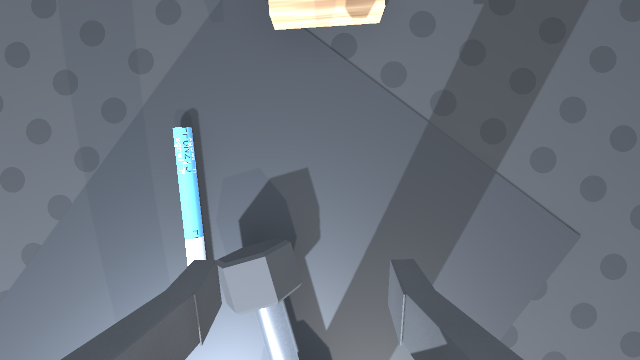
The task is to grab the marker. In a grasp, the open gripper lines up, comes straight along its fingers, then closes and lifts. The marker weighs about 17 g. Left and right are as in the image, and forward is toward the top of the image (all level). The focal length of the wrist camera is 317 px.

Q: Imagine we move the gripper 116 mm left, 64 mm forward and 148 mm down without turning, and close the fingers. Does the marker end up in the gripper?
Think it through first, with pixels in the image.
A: Open fingertips: [147, 156] and [228, 155]
Their height above the table: 10 mm
Way in: clear.
The fingers overlap it by 10 mm from their tips.
Width at the pads: 15 mm
Once gripped, the pads press on it about 5° from head-on.
Weight: about 17 g
Center of mass: [190, 205]
The pads can hold that.
Answer: Yes.

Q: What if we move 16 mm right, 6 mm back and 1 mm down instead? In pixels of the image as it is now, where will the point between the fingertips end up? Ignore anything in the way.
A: [340, 294]

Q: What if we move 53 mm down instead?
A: [309, 252]
